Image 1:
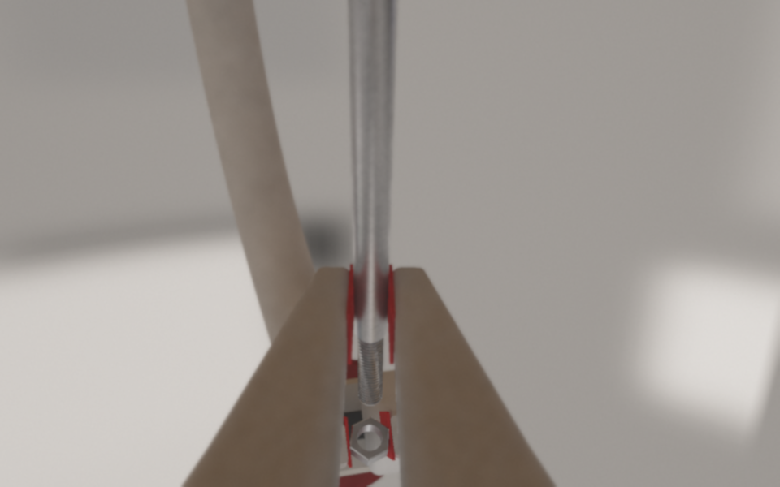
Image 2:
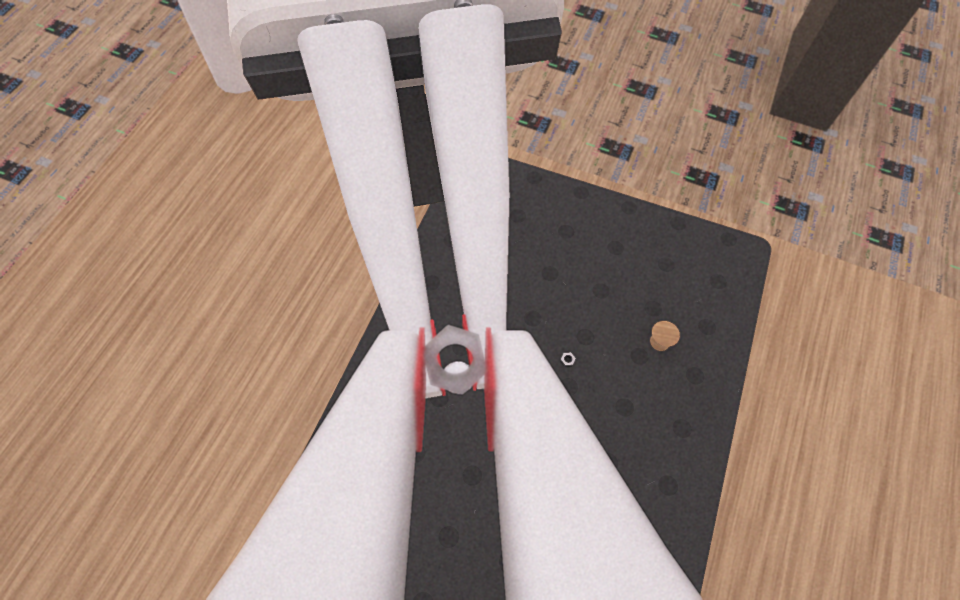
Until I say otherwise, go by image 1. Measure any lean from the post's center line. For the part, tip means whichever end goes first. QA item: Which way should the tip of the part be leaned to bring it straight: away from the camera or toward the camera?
The tip should be leaned 15° away from the camera.
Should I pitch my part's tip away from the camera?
Yes.
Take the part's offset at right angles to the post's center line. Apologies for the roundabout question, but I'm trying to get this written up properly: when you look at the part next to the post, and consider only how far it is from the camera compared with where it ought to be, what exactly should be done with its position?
Move it farther from the camera
